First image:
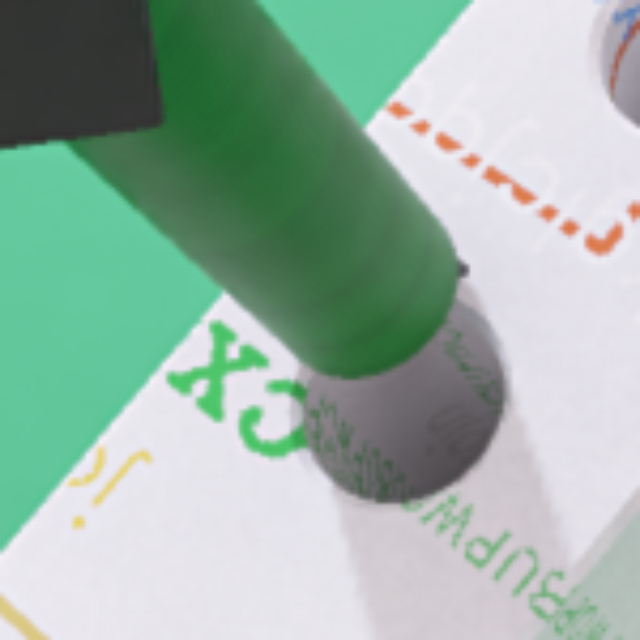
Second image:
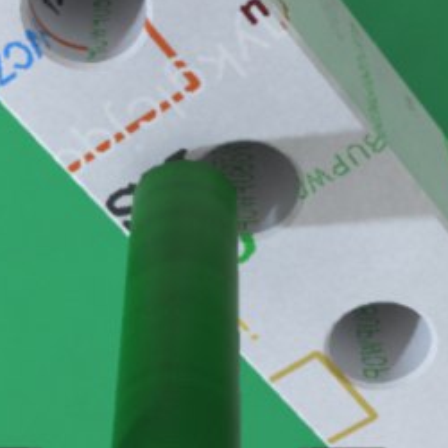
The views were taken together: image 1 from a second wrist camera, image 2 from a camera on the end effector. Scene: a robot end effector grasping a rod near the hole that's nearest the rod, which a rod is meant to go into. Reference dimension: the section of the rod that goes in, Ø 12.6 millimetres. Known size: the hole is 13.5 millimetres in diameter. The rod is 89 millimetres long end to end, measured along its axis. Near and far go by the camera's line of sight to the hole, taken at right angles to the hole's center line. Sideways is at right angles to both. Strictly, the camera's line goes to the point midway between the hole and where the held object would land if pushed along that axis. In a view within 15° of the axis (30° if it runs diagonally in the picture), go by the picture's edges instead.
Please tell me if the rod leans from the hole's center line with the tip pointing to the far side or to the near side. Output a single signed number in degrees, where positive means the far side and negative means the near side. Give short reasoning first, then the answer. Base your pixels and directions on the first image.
If it were straight, the rod would be seen about 31° from end-on
It's seen about 34° from end-on
Its tail end leans 34 - 31 = 3° to the far side, so its tip points to the near side
Answer: -3
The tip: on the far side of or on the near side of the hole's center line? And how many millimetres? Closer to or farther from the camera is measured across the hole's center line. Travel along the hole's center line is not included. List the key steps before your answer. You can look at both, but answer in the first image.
The first image: tip at (376, 297), hole at (399, 398)
The second image: tip at (185, 194), hole at (244, 191)
Let g be the gap along the axis, d the offset away from the first image's camera, and s the offset to the right in the first image
s ≈ 3.0 mm
In the first image it looks 5.8 mm out along the axis: 0.49 g + 0.87 d - 0.02 s = 5.8
In the second image it looks -7.1 mm across the axis (right is positive): -0.93 d - 0.37 s = -7.1
Solving: g = 0.5 mm, d = 6.4 mm
Answer: 6.4 mm to the far side
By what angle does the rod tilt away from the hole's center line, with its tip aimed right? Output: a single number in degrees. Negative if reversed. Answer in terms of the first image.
+2
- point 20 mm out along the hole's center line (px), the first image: (282, 266)
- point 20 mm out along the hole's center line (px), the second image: (251, 290)
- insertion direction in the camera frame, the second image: [0.00, -0.55, 0.84]
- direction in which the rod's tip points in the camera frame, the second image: [0.02, -0.59, 0.80]
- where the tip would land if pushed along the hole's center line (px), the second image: (185, 192)
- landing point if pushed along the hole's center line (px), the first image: (378, 300)
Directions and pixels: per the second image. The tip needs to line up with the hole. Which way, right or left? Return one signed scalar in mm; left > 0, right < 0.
-7.1
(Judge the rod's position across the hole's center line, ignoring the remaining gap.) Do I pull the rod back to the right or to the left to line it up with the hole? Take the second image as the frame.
right
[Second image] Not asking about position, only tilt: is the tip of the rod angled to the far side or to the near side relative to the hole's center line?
near side
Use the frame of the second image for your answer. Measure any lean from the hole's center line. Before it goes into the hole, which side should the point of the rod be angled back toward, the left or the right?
It should be angled back toward the left.
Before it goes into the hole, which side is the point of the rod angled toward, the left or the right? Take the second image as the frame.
It's angled toward the right.
